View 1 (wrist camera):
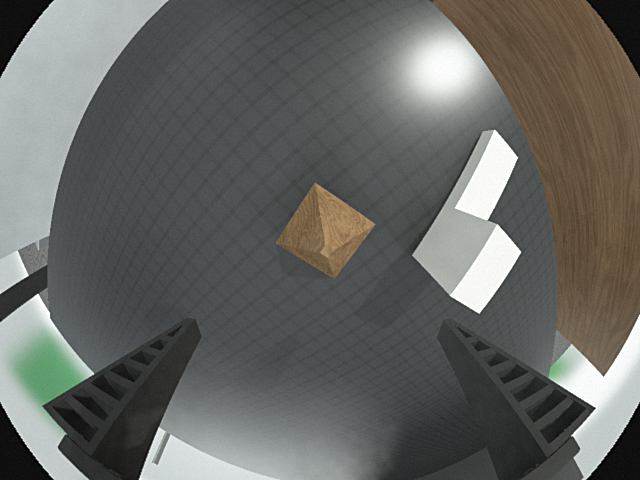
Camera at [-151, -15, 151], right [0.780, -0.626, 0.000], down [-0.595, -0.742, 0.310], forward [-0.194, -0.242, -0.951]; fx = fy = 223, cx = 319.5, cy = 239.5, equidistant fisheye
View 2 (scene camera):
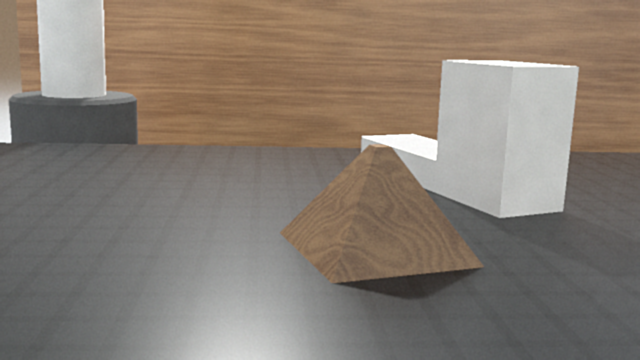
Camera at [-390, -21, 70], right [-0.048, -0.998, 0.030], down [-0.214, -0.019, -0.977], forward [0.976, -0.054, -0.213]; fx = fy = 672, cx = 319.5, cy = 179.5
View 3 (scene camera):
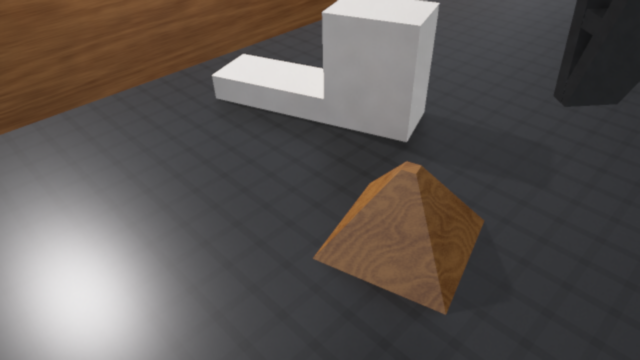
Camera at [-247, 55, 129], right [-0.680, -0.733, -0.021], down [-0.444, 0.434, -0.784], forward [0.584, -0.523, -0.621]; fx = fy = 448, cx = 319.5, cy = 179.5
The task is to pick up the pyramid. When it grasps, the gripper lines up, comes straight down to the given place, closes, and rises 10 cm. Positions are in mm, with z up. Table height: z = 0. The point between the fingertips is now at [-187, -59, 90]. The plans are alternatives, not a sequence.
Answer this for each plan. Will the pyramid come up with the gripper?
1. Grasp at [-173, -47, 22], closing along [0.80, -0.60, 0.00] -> No.
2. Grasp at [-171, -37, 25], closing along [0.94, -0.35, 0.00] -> No.
